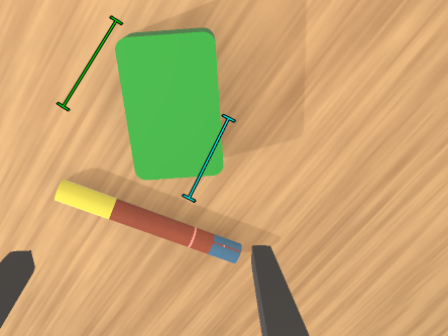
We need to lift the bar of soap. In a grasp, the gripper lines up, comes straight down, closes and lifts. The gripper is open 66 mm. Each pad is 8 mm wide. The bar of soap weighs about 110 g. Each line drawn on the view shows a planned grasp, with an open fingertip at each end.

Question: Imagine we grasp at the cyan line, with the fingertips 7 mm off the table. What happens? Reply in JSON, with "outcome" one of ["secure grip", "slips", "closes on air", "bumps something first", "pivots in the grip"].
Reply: {"outcome": "slips"}
